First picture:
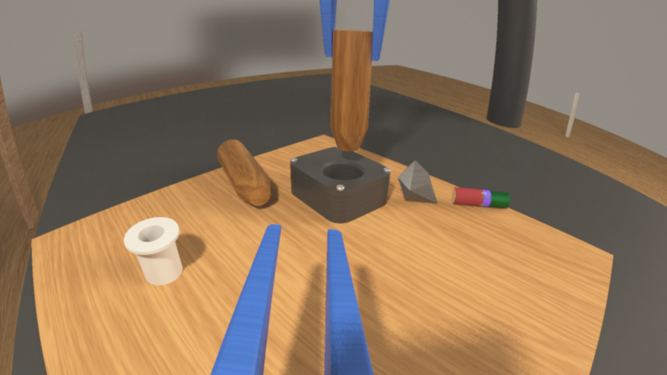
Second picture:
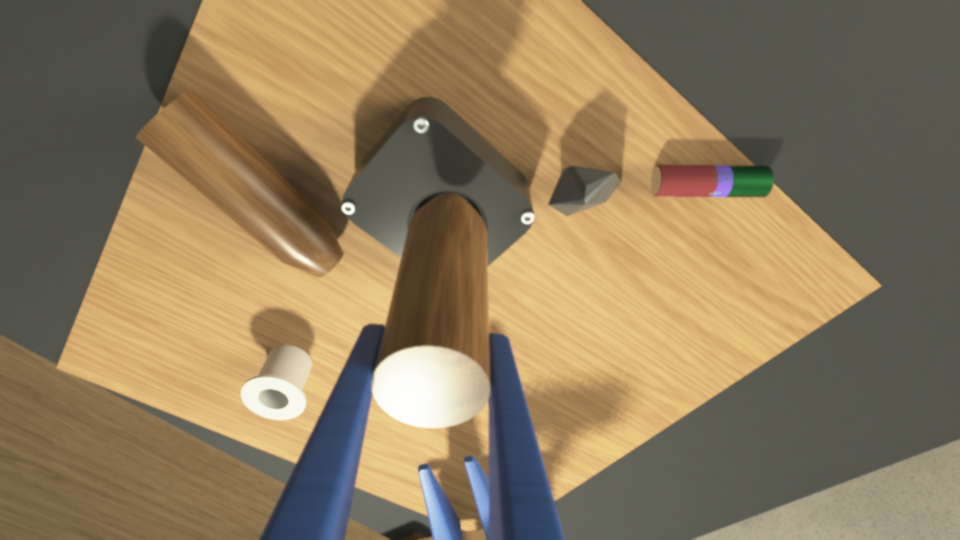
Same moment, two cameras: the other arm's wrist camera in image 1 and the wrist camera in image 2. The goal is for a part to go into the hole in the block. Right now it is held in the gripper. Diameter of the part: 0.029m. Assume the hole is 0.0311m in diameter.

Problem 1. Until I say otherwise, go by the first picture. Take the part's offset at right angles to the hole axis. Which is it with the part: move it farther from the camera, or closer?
Move it closer to the camera, 14 mm.
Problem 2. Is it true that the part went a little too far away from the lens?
Yes
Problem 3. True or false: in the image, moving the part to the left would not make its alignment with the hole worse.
True
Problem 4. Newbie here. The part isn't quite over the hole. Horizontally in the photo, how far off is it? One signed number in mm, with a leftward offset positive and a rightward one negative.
-3 mm
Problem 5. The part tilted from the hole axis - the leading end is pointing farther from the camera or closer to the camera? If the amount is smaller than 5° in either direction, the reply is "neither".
neither
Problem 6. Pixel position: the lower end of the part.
x=348, y=147
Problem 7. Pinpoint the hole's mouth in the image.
x=342, y=169
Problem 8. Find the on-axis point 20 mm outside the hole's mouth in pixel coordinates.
x=343, y=145
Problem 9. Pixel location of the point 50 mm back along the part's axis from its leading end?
x=350, y=85
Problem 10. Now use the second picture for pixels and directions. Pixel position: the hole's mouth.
x=447, y=226
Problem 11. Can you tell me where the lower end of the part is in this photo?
x=449, y=212
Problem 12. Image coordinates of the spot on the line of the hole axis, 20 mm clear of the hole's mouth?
x=444, y=251
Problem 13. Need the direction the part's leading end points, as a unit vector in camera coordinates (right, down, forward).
[0.00, -0.57, 0.82]
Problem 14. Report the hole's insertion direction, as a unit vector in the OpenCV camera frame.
[0.00, -0.57, 0.82]
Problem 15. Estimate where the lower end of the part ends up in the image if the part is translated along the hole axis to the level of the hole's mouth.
x=451, y=197
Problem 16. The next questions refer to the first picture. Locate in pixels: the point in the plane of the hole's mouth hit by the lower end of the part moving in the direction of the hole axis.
x=347, y=162
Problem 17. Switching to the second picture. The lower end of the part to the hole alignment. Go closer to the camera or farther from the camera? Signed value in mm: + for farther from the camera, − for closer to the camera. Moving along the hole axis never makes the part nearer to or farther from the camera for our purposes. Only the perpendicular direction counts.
14
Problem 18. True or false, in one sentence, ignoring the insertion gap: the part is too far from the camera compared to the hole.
False, it is not too far from the camera.
